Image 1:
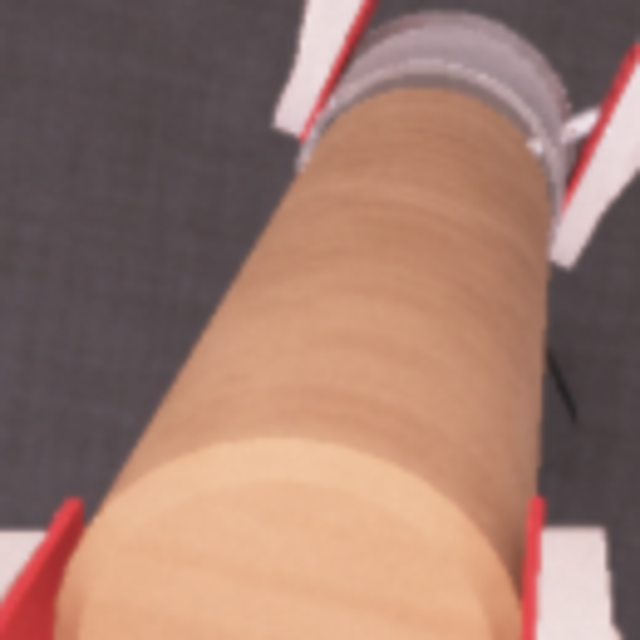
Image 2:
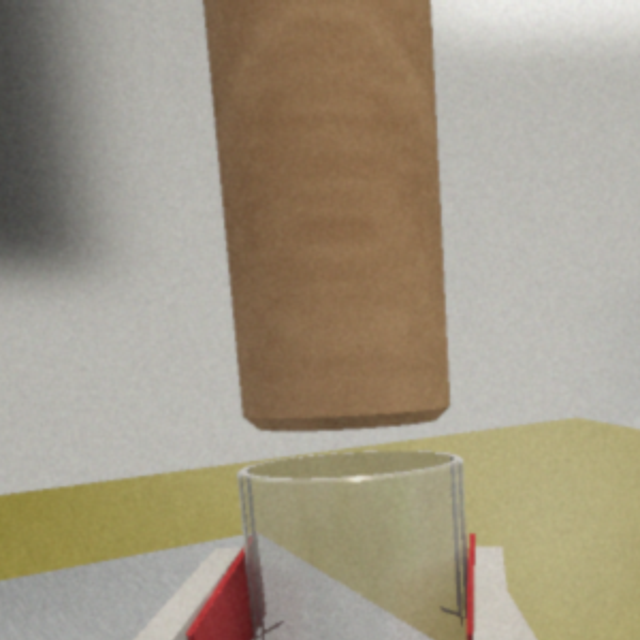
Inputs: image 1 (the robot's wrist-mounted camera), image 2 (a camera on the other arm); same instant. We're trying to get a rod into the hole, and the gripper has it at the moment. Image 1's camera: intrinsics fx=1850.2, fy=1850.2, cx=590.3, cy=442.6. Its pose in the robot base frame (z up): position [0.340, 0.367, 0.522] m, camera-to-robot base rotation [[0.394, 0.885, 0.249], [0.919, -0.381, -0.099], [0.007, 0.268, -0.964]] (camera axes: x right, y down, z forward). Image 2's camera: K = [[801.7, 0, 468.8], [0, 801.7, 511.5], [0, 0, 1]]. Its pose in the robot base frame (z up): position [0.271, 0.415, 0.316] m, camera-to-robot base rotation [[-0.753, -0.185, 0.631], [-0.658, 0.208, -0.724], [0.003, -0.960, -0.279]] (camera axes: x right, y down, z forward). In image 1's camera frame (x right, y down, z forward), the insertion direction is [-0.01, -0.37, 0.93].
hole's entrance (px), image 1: (429, 196)
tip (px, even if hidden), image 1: (426, 209)
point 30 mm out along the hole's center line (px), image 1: (409, 263)
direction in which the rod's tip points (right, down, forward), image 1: [-0.01, -0.37, 0.93]
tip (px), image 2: (349, 423)
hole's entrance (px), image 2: (352, 463)
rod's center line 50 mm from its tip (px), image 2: (323, 64)
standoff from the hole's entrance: 6.1 mm
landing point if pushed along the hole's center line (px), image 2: (352, 463)
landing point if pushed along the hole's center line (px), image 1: (429, 196)
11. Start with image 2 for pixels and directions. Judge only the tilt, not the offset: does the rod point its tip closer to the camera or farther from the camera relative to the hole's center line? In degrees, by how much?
0°
